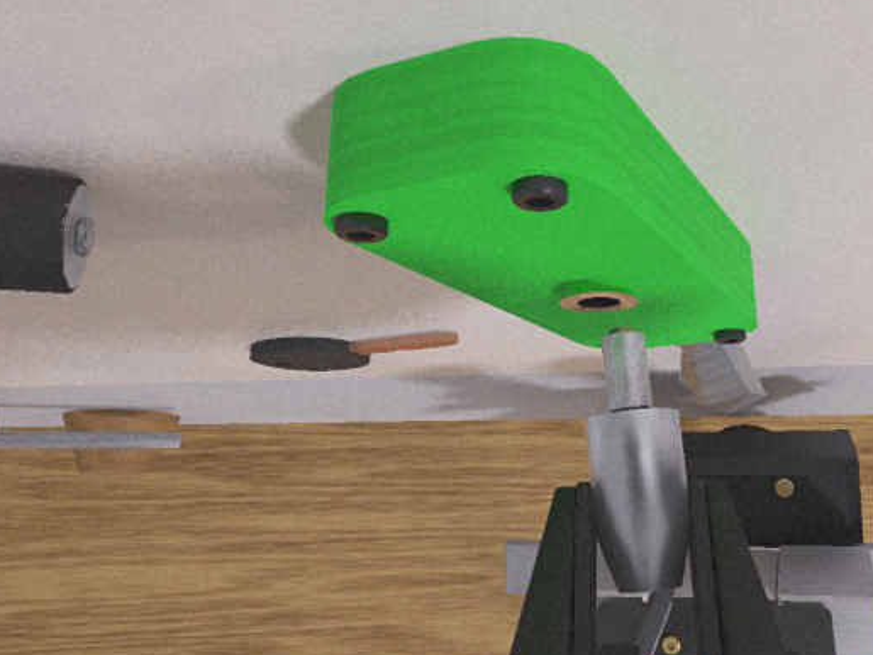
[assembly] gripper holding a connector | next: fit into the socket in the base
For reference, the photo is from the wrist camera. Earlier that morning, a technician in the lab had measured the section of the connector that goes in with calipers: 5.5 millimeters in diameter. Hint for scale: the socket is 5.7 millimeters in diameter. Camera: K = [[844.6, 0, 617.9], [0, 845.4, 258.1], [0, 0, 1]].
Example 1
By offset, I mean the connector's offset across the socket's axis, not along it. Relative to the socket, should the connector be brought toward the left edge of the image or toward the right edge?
It should be brought toward the left edge.

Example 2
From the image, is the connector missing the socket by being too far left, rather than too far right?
No

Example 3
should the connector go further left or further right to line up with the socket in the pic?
further left

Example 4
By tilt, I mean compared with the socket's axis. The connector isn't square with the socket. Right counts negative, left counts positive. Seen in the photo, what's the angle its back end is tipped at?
-4°

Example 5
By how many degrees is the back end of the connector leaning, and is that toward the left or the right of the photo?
4°, toward the right.

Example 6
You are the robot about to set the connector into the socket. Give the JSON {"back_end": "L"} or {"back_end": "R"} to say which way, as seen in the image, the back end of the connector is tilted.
{"back_end": "R"}
